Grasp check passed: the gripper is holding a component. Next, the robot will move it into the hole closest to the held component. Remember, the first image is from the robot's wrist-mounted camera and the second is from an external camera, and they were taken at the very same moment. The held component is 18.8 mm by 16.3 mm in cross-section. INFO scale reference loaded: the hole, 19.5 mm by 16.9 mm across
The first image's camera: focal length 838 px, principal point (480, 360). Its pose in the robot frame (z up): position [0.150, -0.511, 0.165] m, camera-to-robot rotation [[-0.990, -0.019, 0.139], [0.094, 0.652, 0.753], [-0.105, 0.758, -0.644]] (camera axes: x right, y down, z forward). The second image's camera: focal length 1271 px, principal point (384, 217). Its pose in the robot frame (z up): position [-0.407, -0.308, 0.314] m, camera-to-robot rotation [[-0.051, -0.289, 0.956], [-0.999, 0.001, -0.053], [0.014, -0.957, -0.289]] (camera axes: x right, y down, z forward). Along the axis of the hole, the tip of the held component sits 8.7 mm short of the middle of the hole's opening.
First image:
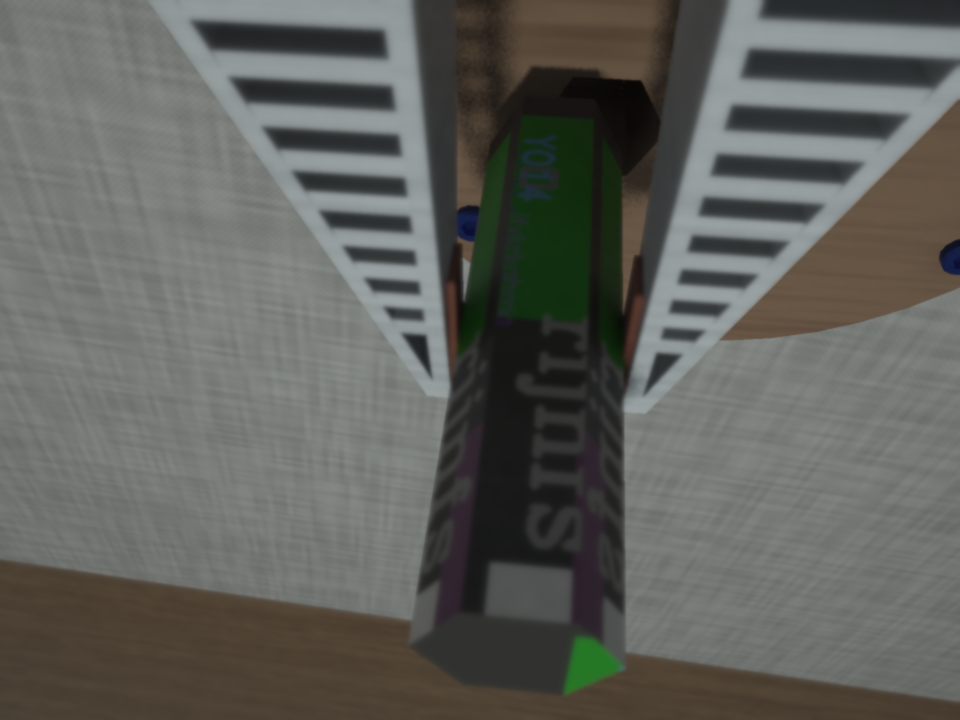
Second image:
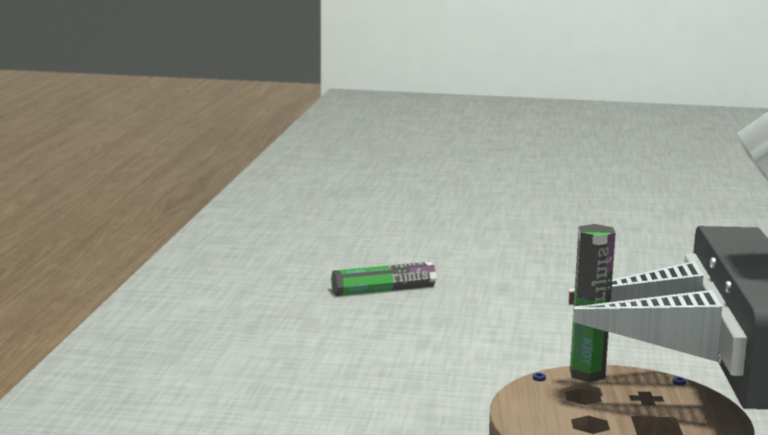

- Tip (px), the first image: (555, 147)
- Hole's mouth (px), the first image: (601, 128)
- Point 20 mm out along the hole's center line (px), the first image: (599, 214)
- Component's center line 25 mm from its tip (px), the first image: (546, 268)
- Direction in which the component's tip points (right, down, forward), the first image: [0.10, -0.76, 0.64]
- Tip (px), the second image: (587, 374)
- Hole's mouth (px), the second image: (583, 396)
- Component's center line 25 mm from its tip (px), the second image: (590, 326)
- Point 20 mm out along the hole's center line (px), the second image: (585, 358)
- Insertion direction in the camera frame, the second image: [-0.01, 0.96, 0.29]
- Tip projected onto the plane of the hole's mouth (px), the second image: (586, 391)
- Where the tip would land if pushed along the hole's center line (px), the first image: (558, 113)
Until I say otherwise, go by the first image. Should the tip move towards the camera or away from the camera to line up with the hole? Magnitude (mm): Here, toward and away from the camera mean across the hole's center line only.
2.6 mm away
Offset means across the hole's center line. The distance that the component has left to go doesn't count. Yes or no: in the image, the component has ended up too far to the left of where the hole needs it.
Yes
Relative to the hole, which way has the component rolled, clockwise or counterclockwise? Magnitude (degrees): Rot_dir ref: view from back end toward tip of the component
0°
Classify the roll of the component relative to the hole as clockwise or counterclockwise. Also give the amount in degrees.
0°
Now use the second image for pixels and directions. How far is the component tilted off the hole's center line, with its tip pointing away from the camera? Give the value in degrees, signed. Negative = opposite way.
0
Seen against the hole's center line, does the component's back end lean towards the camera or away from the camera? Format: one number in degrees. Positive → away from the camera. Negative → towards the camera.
0
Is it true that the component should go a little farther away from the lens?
No
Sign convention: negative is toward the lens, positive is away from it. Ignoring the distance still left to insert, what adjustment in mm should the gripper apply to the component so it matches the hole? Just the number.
-6.9
